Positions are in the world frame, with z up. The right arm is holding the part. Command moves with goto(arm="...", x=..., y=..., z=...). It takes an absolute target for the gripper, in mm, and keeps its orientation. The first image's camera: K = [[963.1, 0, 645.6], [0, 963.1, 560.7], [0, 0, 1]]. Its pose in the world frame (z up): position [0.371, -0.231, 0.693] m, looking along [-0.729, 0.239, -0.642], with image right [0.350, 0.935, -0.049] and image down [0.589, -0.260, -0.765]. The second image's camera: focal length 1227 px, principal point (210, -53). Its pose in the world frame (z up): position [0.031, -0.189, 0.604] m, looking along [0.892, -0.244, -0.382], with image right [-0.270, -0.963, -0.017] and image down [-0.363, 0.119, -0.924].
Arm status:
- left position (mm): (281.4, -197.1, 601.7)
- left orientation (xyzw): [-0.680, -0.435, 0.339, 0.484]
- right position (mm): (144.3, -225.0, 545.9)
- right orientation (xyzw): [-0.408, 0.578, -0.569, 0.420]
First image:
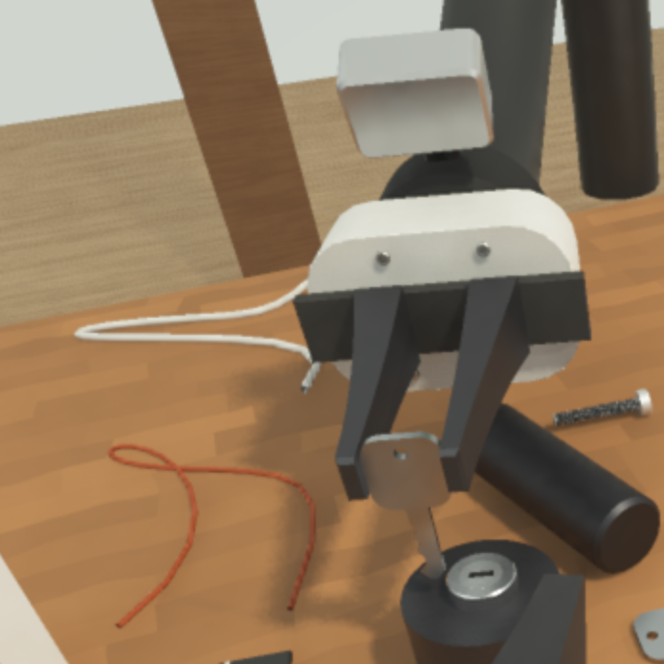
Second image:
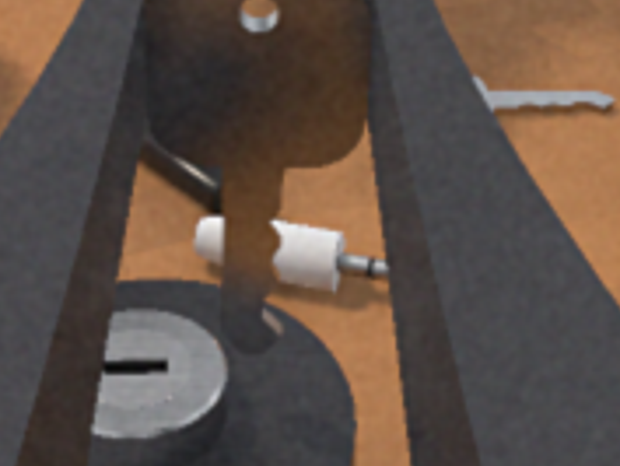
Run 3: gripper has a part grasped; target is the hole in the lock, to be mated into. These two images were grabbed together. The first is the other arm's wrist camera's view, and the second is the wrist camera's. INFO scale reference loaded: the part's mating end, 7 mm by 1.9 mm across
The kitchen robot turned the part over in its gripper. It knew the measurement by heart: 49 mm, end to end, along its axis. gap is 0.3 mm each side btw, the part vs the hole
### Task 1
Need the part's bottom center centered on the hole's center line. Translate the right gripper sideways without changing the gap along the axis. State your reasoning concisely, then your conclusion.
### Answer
Now at (144.3, -225.0, 545.9)
Move by (2.7, 13.2, 0.0)
x: 144.3 + 2.7 = 147.0
y: -225.0 + 13.2 = -211.8
z: 545.9 + 0.0 = 545.9
Final answer: goto(arm="right", x=147.0, y=-211.8, z=545.9)
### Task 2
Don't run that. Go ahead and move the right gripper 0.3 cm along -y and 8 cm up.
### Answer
goto(arm="right", x=144.3, y=-228.0, z=625.9)
